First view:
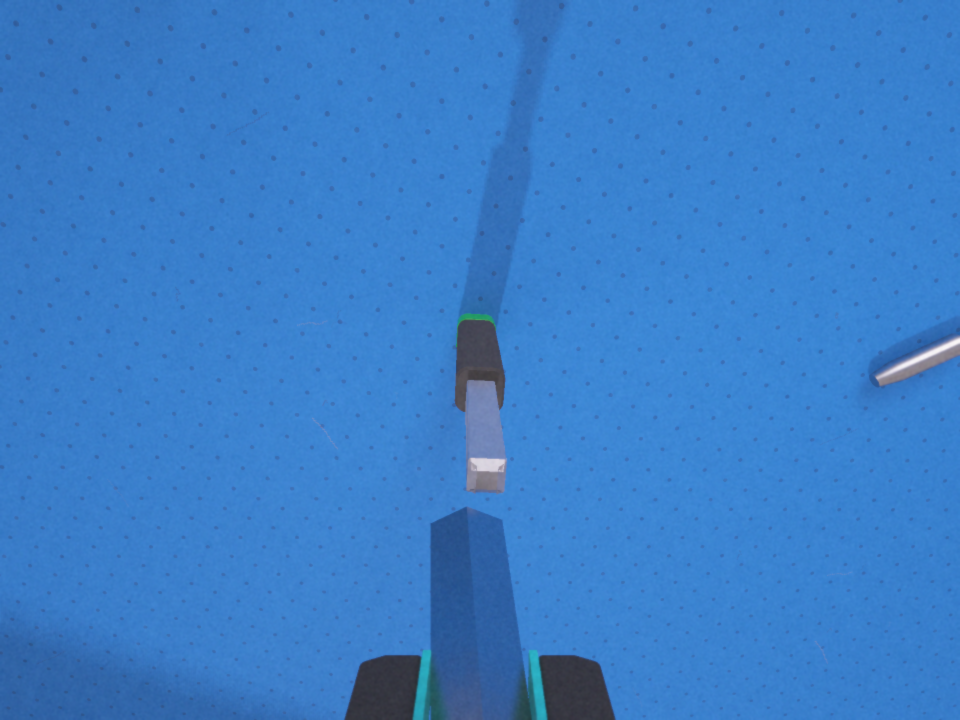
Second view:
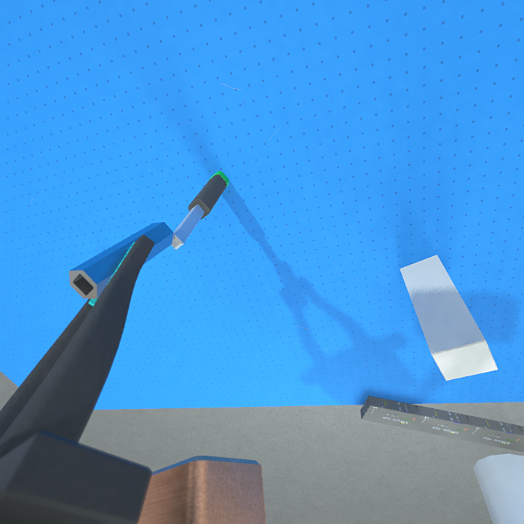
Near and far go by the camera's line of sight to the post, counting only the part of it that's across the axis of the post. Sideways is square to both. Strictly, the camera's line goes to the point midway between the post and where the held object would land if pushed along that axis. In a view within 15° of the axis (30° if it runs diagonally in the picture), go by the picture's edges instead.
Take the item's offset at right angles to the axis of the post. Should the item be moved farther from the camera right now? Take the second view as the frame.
Yes
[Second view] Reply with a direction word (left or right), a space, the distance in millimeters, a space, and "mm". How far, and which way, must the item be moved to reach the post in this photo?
right 7.2 mm
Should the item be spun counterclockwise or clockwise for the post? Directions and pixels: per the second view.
Clockwise
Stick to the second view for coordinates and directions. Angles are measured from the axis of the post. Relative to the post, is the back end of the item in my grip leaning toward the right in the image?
No
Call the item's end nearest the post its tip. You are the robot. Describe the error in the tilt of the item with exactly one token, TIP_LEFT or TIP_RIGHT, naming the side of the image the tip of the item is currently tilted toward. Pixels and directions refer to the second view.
TIP_RIGHT
